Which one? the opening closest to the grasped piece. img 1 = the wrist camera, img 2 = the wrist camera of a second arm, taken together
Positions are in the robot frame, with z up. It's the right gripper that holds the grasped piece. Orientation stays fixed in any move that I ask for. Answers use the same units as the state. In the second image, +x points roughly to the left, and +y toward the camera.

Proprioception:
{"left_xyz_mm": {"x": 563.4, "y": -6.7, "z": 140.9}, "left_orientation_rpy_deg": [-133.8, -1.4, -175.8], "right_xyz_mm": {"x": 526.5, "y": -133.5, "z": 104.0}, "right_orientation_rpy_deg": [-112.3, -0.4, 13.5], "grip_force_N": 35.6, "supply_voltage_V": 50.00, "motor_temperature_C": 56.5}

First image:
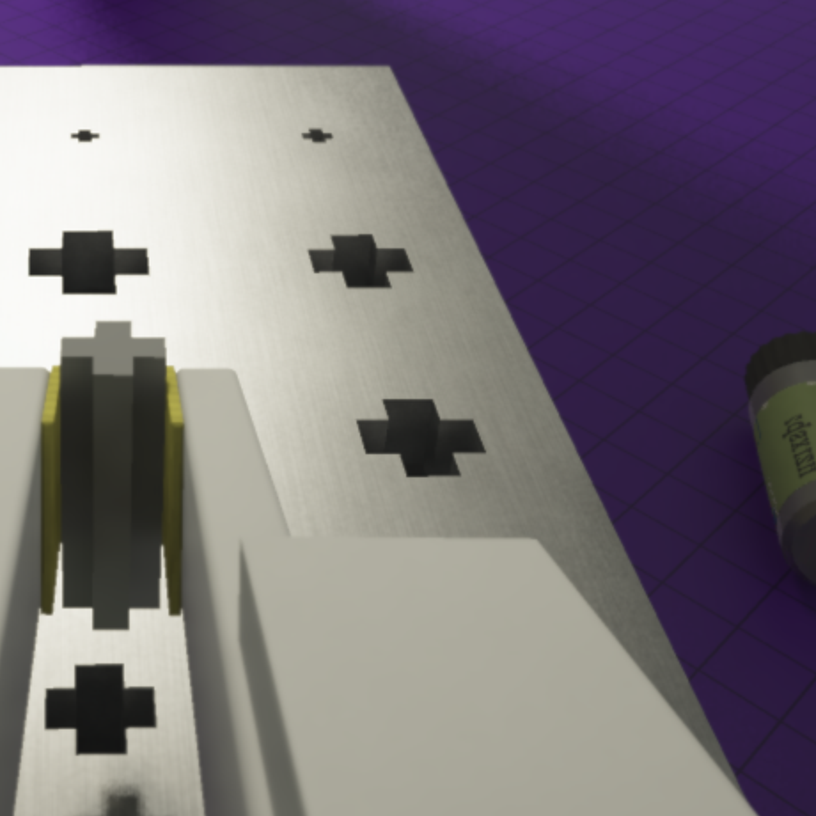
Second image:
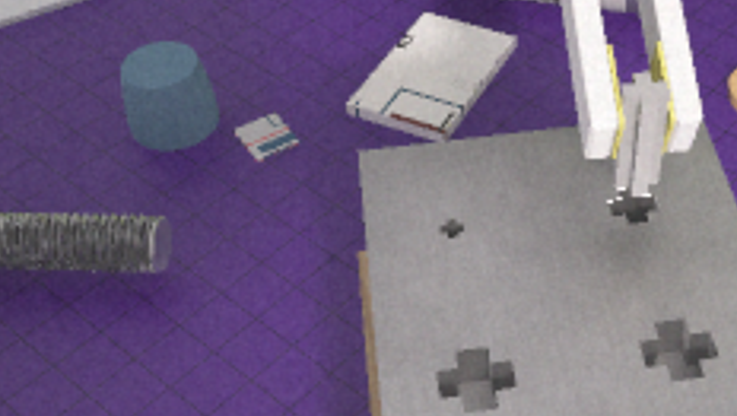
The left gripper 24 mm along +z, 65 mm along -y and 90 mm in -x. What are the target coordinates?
{"x": 473.4, "y": -71.7, "z": 164.9}
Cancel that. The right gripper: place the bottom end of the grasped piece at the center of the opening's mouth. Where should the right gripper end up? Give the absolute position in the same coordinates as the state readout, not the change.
{"x": 526.4, "y": -137.2, "z": 91.8}
